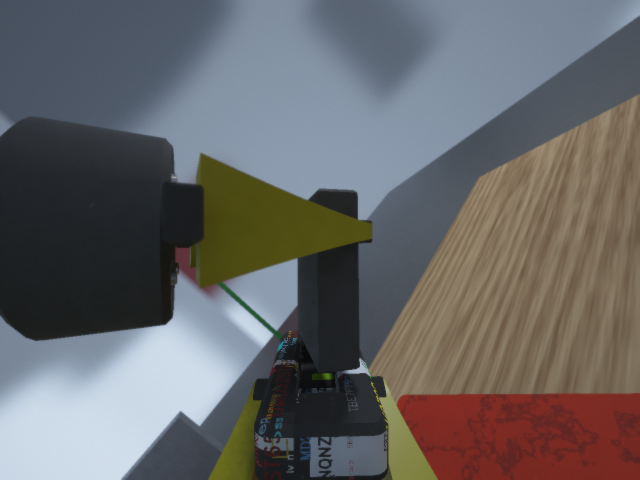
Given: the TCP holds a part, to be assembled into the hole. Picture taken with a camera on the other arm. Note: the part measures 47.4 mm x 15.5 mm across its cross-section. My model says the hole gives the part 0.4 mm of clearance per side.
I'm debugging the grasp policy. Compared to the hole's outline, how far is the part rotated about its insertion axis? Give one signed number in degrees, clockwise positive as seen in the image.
-13°
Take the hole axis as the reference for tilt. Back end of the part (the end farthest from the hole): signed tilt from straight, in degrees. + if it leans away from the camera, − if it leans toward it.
4°
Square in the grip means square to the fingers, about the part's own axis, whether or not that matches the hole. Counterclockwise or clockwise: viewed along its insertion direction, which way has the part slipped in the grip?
It has slipped clockwise in the grip.
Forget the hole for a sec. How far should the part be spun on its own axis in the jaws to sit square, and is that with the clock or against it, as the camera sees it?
15 degrees against the clock
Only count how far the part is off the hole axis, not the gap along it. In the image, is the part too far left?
No
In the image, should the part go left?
Yes
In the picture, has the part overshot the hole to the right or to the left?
It has overshot to the right.
